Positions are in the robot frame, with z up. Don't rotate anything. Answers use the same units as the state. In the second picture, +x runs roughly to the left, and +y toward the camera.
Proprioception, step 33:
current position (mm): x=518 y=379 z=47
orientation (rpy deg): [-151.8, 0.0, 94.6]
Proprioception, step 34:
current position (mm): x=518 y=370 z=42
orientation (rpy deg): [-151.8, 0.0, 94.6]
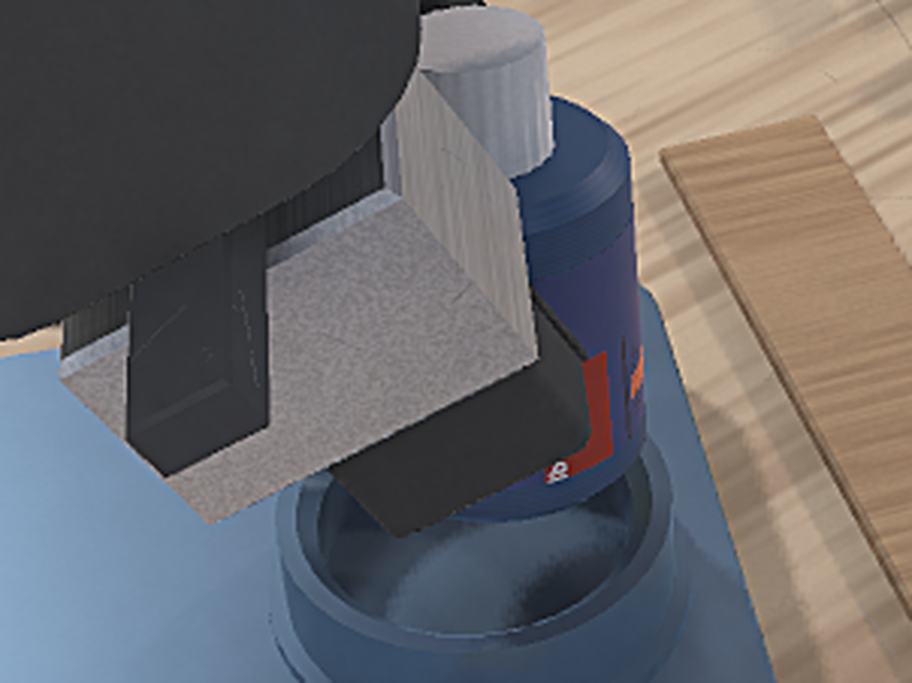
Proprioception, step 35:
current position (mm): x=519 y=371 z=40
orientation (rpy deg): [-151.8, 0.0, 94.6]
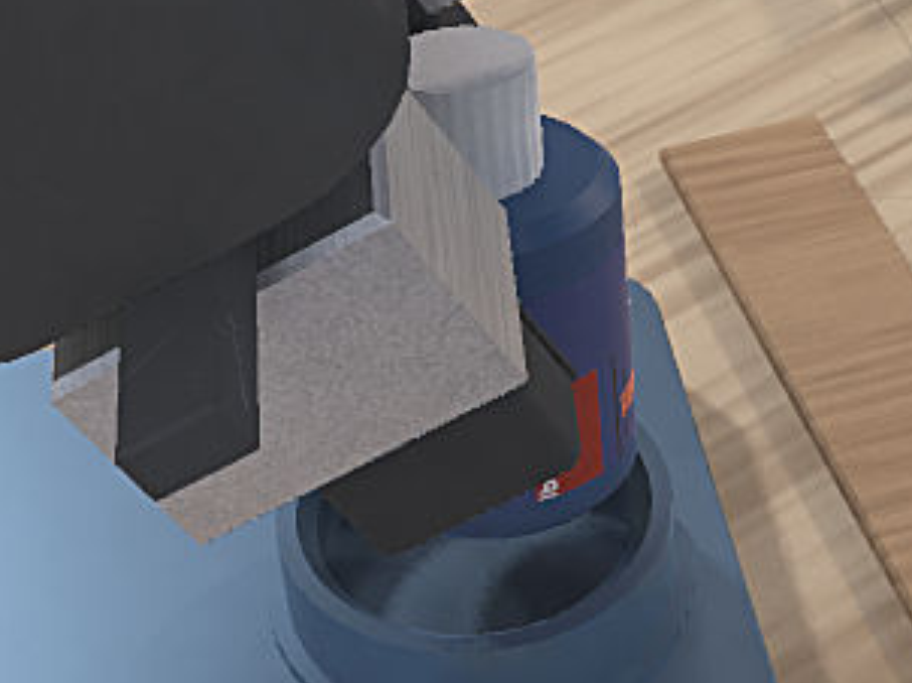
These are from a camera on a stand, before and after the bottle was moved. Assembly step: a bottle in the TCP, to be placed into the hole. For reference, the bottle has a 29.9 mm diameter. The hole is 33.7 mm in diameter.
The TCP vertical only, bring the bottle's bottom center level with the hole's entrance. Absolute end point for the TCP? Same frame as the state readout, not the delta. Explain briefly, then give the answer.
Now at x=519 y=371 z=40
Move by x=0 y=0 z=-3
x: 519 + 0 = 519
y: 371 + 0 = 371
z: 40 - 3 = 37
Final answer: x=519 y=371 z=37

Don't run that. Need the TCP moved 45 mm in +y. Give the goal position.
x=519 y=416 z=40

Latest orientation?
[-151.8, 0.0, 94.6]
